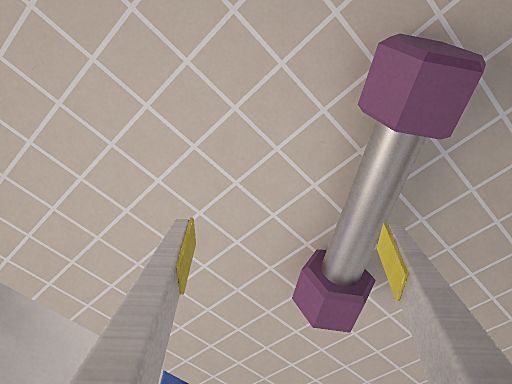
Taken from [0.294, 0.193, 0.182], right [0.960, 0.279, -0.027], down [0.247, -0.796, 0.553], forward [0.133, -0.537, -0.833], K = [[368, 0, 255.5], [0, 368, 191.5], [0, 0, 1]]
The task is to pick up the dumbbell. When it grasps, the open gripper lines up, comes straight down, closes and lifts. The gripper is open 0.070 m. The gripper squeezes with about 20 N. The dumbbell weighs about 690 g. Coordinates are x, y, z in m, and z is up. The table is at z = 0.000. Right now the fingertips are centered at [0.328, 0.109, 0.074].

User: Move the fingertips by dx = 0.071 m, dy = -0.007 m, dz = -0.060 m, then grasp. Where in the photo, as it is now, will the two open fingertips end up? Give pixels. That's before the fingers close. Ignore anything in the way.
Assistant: [336, 201] and [464, 204]

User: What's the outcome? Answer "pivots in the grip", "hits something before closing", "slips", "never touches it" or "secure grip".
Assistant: secure grip

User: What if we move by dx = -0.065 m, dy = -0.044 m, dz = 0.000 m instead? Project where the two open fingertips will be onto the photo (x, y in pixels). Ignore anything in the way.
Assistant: [23, 273] and [188, 277]

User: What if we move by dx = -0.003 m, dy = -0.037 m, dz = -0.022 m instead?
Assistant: [182, 255] and [327, 259]

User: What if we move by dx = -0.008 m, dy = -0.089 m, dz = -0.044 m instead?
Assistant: [166, 290] and [281, 293]

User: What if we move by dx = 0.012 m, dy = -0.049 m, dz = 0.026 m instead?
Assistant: [191, 370] and [368, 376]
